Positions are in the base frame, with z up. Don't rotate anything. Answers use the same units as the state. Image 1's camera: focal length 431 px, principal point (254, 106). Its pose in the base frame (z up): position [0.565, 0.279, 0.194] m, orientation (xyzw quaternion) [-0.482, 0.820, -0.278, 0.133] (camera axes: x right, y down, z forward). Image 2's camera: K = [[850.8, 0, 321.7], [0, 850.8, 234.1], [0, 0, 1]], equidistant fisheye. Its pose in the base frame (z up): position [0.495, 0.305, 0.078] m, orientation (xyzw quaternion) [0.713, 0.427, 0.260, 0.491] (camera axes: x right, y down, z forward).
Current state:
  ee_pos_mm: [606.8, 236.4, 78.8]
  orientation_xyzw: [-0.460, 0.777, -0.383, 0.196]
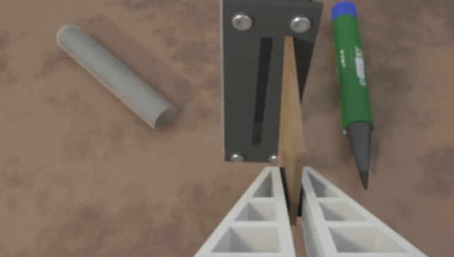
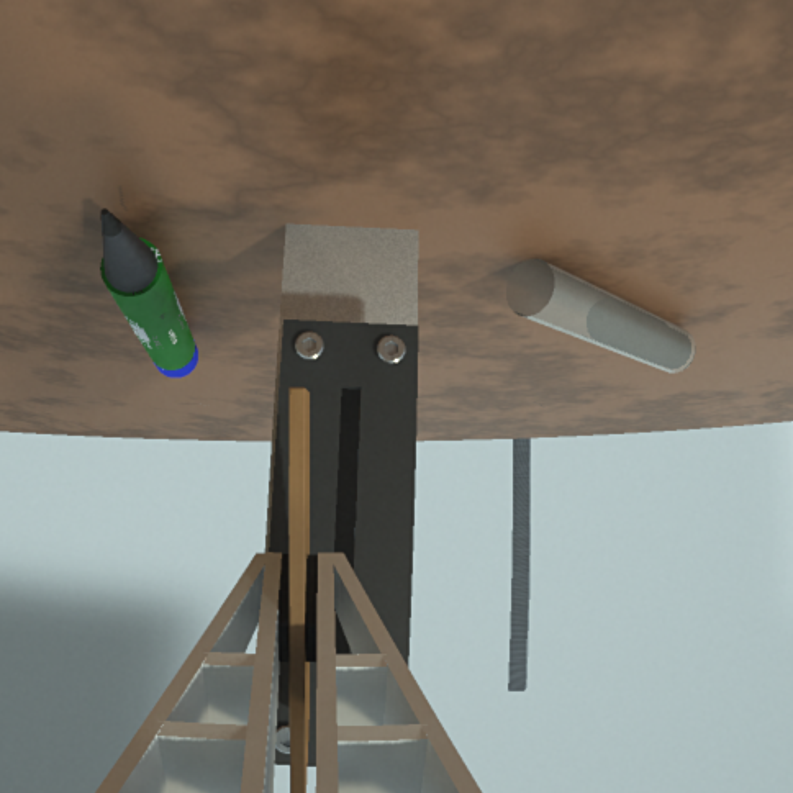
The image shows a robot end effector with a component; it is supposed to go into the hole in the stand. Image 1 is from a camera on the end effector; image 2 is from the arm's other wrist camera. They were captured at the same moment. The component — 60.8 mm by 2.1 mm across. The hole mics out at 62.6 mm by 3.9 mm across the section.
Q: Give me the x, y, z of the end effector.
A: [606.8, 236.4, 78.8]

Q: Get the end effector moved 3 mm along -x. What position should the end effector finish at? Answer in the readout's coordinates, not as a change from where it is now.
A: [603.8, 236.4, 78.8]

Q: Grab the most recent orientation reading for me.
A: [-0.460, 0.777, -0.383, 0.196]
